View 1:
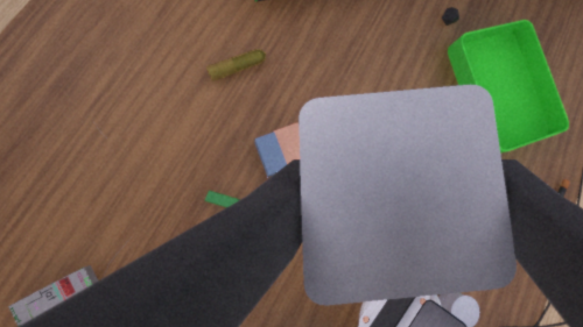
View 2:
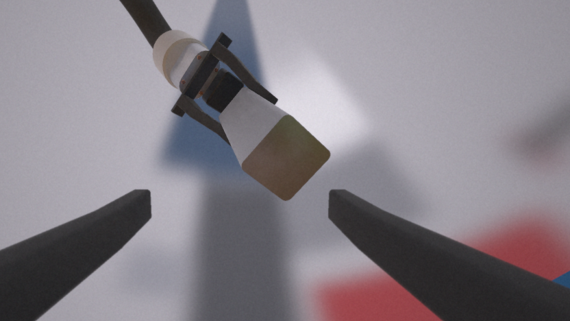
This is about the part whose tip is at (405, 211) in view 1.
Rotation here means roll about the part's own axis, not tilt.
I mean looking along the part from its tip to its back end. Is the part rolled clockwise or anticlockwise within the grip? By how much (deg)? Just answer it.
Clockwise, 5°
